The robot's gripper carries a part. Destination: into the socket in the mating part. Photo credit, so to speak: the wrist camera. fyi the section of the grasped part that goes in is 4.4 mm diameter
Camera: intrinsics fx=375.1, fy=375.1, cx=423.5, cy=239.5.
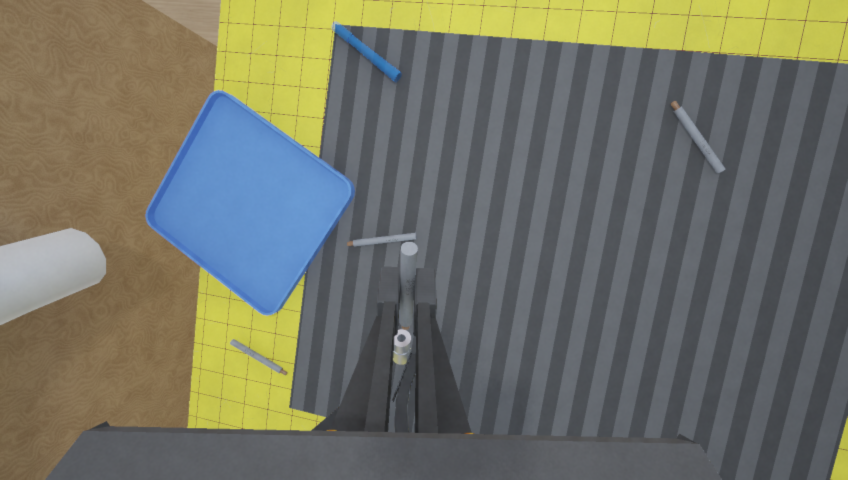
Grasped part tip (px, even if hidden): (405, 327)
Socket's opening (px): (401, 338)
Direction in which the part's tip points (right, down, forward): [-0.06, 0.61, 0.79]
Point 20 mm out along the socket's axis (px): (401, 319)
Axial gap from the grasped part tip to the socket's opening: 9.2 mm
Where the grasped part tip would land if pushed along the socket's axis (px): (405, 335)
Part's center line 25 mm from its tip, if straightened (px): (406, 301)

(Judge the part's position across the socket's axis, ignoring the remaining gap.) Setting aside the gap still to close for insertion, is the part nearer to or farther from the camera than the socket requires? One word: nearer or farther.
farther

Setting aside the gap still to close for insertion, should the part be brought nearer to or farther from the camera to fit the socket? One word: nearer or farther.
nearer

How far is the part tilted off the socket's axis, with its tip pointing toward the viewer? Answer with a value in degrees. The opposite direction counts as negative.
-6
